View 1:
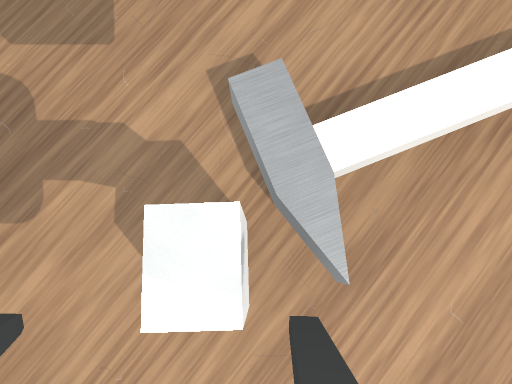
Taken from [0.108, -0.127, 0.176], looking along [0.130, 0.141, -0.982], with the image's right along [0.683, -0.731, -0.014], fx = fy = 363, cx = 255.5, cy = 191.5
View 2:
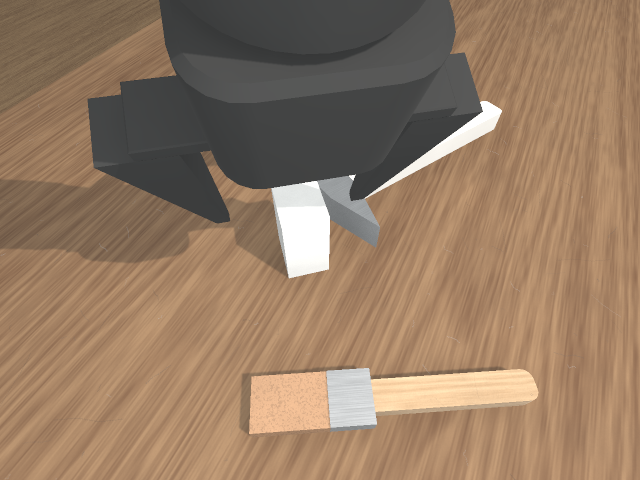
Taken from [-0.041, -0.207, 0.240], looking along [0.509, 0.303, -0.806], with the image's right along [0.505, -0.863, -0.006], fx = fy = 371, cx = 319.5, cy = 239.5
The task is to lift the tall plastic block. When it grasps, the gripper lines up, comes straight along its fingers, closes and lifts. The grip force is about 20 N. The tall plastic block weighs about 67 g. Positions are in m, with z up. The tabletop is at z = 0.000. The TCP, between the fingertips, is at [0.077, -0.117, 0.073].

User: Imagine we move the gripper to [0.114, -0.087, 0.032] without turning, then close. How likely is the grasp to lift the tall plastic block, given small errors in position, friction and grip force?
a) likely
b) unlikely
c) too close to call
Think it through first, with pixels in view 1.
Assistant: Open fingertips: [110, 183] and [288, 184]
Their height above the table: 0.032 m
Way in: clear.
The fingers overlap it by 0.034 m from their tips.
Width at the pads: 0.031 m
Once gripped, the pads press on it head-on.
Weight: about 67 g
Center of mass: [206, 264]
The pads can hold that.
Answer: a

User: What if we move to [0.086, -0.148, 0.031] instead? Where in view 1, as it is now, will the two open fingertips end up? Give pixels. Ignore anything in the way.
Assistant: [164, 344] and [357, 346]

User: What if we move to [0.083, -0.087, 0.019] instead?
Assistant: [69, 242] and [237, 243]

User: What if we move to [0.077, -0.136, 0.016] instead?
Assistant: [138, 331] and [312, 333]

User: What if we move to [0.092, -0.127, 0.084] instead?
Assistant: [66, 312] and [366, 314]
